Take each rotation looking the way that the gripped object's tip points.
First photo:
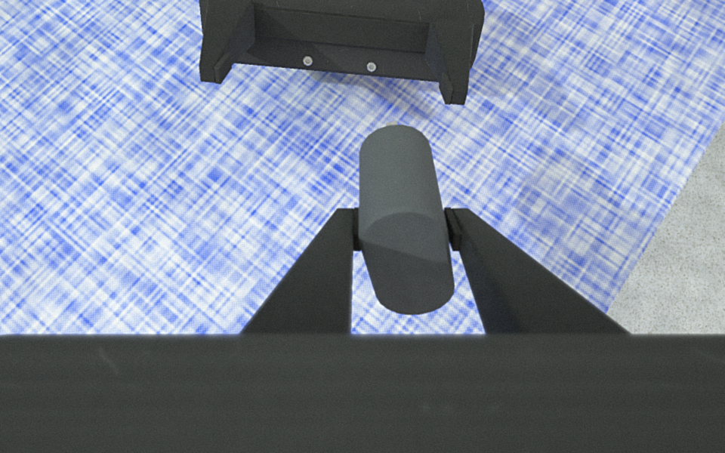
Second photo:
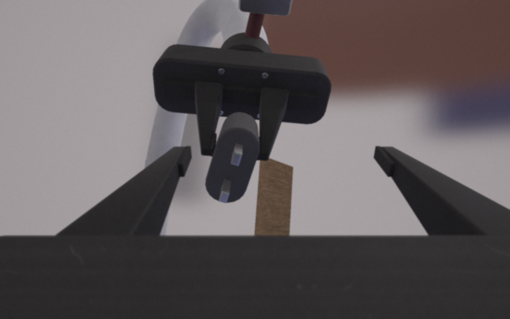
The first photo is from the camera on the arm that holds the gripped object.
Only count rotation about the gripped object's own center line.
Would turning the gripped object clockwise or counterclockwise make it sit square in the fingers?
clockwise

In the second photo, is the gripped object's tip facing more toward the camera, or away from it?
toward
